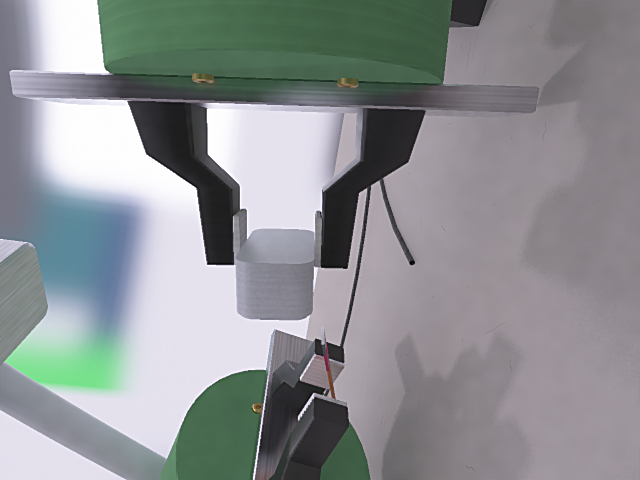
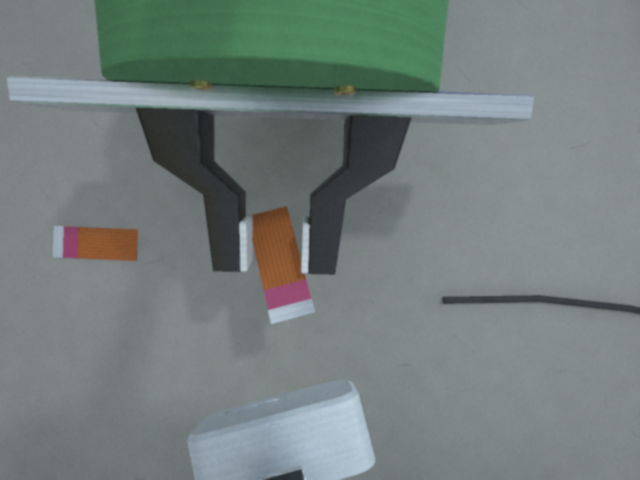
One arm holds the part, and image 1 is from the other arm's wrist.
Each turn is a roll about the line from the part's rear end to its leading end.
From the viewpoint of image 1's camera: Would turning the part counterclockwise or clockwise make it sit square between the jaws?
clockwise
